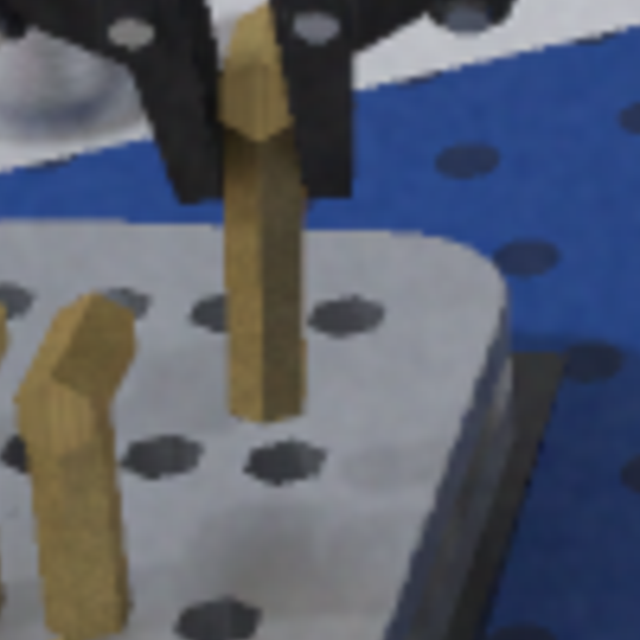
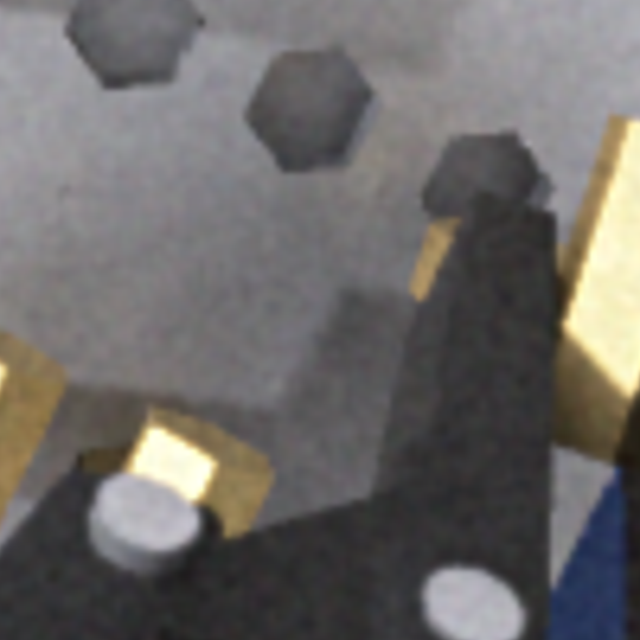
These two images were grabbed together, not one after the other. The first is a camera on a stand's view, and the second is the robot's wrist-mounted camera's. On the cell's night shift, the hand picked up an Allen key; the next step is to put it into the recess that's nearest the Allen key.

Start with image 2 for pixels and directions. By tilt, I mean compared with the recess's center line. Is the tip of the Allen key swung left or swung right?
It's swung left.
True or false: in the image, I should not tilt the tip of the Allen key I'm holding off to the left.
True
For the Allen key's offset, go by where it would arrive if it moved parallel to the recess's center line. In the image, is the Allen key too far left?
Yes
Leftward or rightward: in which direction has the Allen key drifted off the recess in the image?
Leftward
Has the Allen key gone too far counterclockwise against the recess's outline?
Yes
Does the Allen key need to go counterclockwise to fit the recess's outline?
No
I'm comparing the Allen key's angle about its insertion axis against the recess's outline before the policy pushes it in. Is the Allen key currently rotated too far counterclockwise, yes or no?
Yes.
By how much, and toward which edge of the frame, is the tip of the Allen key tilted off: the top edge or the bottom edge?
4° toward the bottom edge
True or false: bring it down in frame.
False
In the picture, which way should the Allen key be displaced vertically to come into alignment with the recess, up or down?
Up
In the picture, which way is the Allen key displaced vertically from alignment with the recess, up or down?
Down
